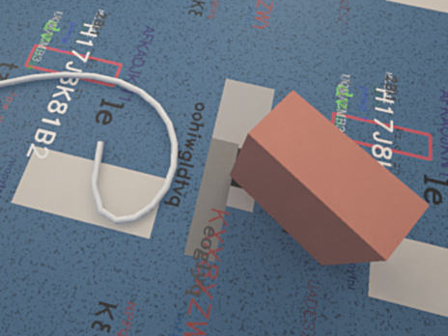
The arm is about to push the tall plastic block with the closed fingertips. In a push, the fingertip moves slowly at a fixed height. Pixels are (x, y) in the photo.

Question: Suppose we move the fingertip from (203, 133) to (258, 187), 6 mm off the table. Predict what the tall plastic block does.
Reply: It slides, and turns counterclockwise by about 20° (seen from above).
